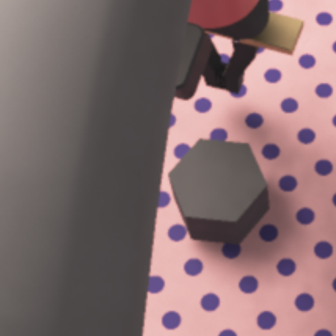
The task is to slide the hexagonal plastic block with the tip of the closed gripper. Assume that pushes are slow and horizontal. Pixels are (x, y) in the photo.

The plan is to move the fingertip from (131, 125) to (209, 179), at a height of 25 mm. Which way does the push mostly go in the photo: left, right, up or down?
right

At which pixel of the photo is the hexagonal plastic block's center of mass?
(219, 191)

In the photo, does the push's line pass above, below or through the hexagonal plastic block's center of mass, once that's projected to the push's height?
Through it

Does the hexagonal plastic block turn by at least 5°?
No.
